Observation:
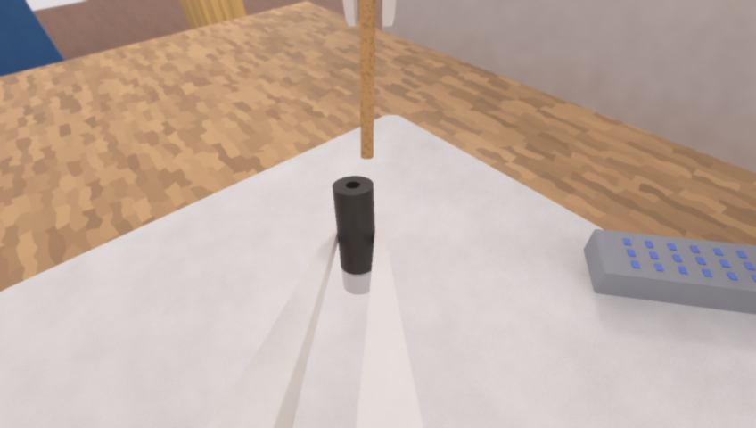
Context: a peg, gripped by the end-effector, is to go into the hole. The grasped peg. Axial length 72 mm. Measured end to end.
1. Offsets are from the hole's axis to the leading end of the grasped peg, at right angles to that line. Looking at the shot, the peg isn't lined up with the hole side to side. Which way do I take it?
Left
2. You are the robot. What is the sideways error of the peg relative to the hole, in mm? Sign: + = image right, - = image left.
+5 mm
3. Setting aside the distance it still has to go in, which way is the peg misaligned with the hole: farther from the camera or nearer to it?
Farther
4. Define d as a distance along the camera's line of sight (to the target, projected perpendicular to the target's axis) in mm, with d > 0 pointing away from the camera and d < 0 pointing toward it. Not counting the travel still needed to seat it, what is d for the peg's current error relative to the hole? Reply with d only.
18
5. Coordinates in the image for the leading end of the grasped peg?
[366, 156]
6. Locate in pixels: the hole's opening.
[352, 185]
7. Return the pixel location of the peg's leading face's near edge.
[367, 159]
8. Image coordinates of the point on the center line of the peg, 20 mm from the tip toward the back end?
[367, 101]
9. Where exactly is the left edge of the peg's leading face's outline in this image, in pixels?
[360, 156]
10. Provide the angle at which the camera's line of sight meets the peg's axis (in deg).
66
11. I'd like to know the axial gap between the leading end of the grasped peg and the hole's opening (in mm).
2
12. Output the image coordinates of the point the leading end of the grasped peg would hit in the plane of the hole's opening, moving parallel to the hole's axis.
[367, 161]
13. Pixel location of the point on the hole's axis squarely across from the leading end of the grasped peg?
[352, 180]
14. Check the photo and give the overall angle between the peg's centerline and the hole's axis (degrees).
3
